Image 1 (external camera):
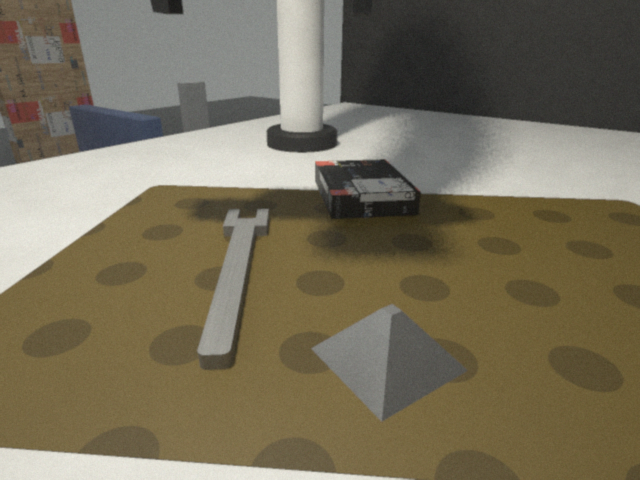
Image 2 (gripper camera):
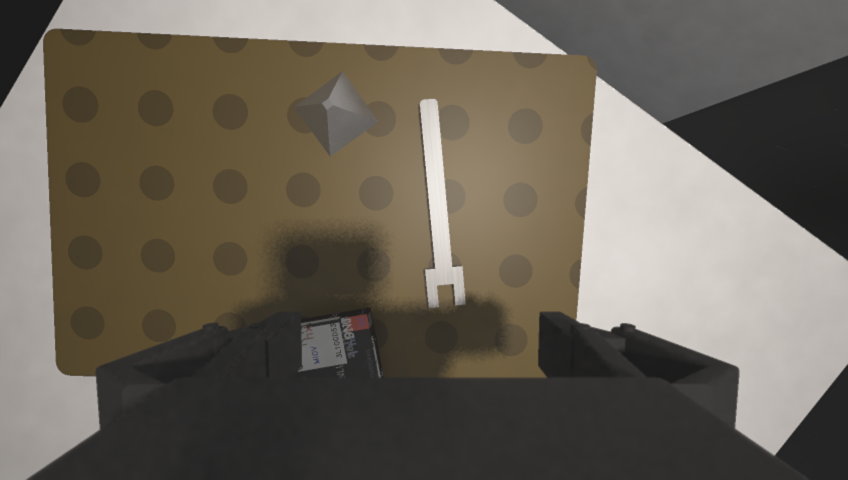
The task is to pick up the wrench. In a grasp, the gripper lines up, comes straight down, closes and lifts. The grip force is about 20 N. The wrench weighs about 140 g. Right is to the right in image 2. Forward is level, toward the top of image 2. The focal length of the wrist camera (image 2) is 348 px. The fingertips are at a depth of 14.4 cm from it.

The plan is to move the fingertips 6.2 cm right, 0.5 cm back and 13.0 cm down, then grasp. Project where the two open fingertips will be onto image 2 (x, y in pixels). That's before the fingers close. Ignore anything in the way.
[436, 285] and [561, 285]

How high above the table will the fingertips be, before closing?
0.3 cm

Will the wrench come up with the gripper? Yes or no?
No

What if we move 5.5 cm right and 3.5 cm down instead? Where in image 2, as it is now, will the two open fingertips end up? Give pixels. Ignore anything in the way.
[432, 314] and [622, 314]

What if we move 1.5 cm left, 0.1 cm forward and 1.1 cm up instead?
[253, 346] and [510, 346]

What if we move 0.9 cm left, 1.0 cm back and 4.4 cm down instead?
[312, 327] and [493, 327]

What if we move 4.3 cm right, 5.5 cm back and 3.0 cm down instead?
[408, 421] and [598, 421]

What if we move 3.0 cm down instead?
[322, 317] and [518, 317]

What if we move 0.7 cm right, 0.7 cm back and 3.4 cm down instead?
[337, 329] and [529, 329]
